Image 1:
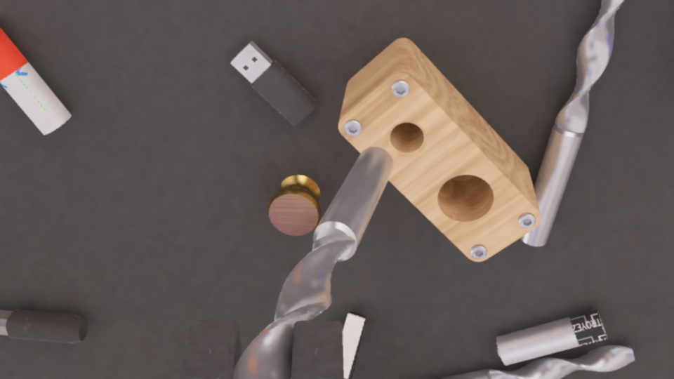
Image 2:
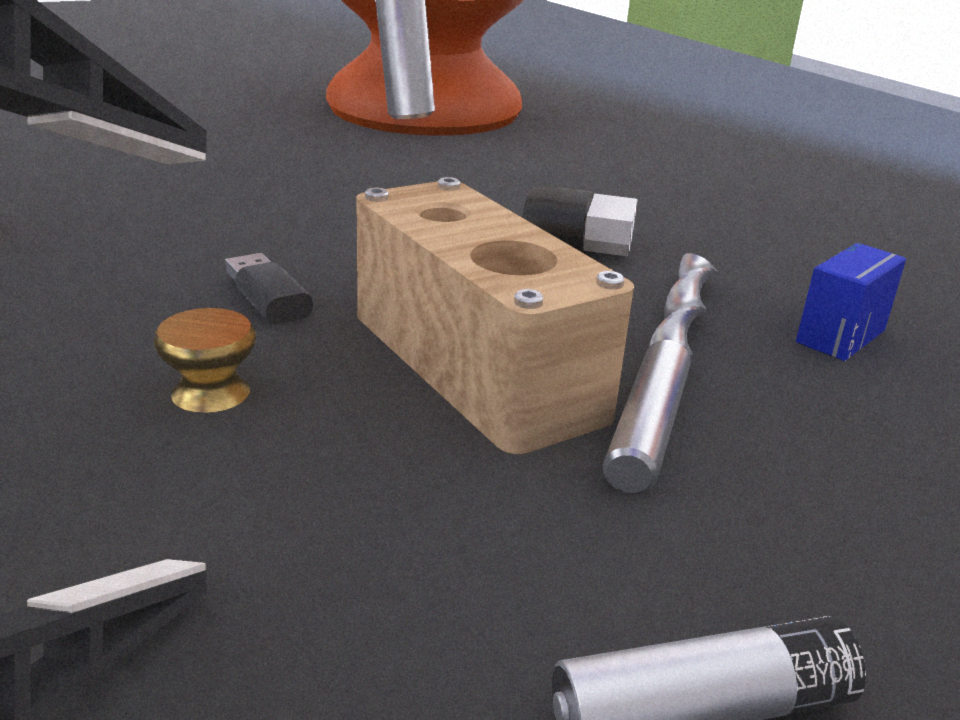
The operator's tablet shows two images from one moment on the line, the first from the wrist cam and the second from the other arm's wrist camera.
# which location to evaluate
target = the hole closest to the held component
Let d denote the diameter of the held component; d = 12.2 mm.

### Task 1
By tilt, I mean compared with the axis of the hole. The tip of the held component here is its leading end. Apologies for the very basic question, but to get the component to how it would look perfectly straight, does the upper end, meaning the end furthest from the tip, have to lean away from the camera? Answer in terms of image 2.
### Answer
No

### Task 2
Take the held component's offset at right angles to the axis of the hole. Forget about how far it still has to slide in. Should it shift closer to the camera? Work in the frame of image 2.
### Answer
Yes

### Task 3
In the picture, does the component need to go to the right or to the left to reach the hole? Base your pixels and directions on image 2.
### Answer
It needs to go to the right.

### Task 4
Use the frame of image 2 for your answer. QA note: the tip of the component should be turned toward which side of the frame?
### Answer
Left
